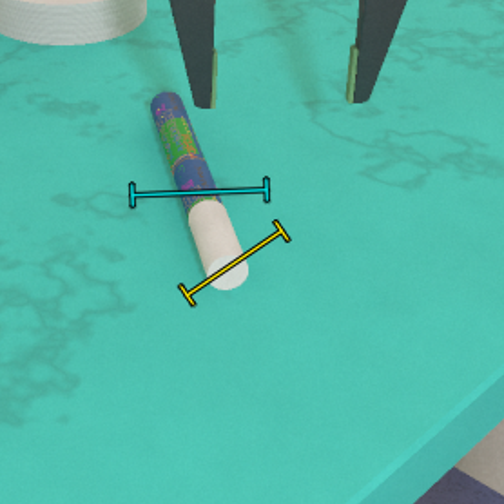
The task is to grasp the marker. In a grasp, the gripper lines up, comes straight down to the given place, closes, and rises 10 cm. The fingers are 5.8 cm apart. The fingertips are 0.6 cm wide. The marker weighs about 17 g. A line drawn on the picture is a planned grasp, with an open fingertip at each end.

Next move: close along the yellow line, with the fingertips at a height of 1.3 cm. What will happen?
It slips out as the fingers close.
